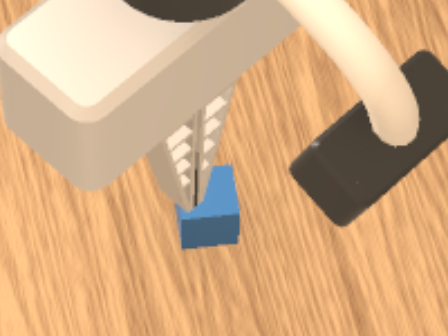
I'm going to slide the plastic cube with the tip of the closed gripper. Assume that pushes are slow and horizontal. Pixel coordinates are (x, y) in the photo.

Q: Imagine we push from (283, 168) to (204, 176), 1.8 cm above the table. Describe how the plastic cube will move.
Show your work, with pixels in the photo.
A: In the photo, it goes mostly left.
The center of mass is at (206, 207). Projected to the push's height, it's at (206, 197).
The push's line passes above the center of mass.
Pushing left, above the center of mass, turns it counterclockwise.
Answer: It slides, and turns counterclockwise by about 45° (seen from above).
